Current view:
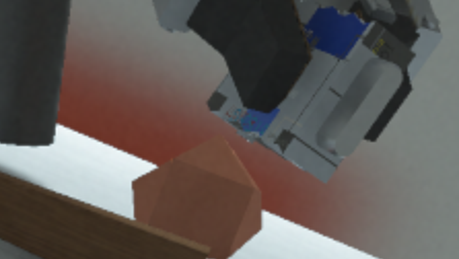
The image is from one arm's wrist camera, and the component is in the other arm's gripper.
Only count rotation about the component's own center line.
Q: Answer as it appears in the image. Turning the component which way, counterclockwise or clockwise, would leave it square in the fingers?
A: counterclockwise
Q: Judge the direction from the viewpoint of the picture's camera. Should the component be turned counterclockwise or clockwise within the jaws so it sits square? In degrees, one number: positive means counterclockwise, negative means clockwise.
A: 19
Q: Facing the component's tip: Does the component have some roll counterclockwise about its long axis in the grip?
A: no
